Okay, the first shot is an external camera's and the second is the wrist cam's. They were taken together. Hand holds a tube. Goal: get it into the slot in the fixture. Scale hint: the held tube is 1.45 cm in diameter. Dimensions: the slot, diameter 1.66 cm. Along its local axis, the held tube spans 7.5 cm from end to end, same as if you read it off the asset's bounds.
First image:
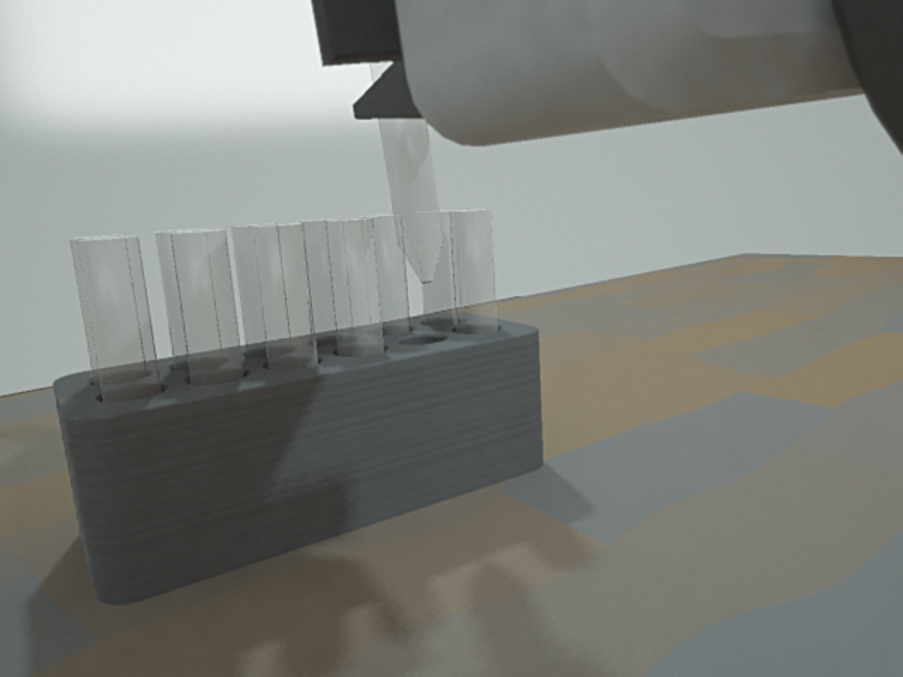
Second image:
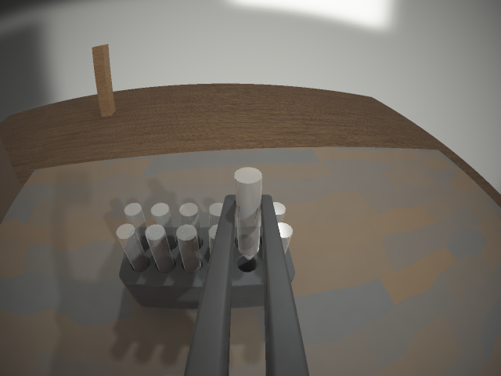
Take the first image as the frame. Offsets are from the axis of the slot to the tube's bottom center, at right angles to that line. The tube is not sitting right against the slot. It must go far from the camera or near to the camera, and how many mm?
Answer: Far from the camera, by 7 mm.

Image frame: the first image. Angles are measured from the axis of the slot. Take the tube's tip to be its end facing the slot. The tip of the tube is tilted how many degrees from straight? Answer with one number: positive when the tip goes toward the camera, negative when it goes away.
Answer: -2°

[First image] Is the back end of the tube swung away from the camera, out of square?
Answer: No

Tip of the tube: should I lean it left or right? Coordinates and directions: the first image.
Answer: Left.

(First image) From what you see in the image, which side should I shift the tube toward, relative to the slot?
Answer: The left

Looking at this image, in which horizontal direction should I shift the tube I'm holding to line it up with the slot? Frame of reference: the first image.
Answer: To the left.

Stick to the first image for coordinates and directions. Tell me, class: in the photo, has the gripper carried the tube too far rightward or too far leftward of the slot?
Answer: It has carried it too far rightward.
